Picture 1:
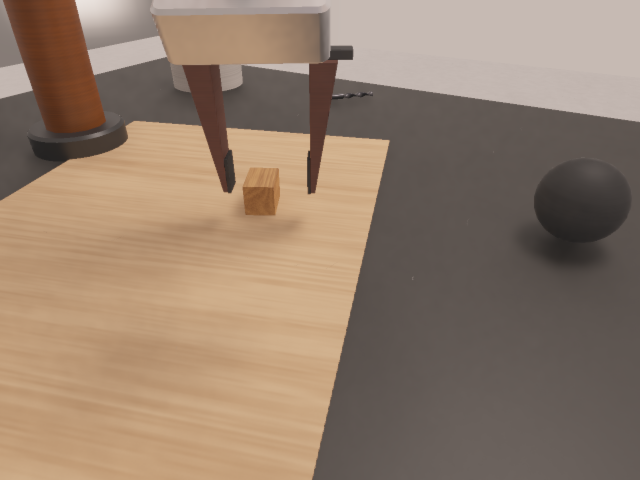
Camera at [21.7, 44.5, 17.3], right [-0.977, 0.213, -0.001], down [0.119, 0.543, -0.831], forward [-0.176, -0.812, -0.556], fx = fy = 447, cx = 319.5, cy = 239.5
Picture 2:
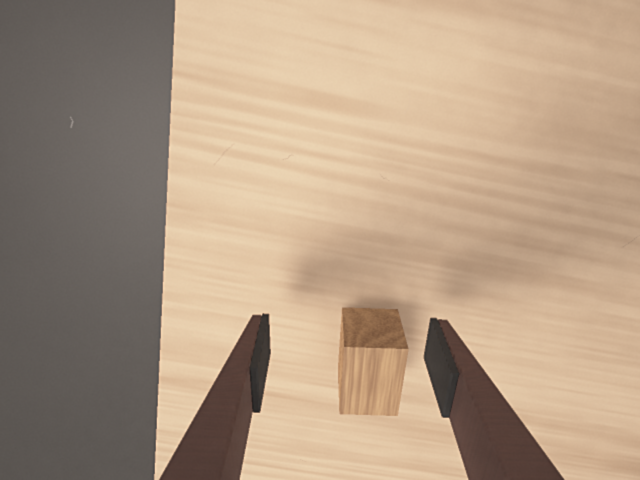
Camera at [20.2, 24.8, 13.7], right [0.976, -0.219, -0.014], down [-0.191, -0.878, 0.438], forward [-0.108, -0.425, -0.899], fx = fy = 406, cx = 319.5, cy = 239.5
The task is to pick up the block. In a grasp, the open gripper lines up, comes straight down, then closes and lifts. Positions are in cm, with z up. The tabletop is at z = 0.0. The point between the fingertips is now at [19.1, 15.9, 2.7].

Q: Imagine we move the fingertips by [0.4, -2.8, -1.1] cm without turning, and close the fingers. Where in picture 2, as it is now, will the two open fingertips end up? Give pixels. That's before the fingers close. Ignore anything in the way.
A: [302, 370] and [437, 374]

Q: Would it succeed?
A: Yes

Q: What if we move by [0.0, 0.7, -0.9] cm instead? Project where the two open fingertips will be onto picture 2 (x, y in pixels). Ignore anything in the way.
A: [268, 302] and [418, 306]

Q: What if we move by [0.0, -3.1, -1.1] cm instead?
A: [294, 375] and [428, 379]

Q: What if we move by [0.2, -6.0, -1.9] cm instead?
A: [315, 410] and [435, 414]

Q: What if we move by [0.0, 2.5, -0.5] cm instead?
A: [251, 265] and [414, 269]
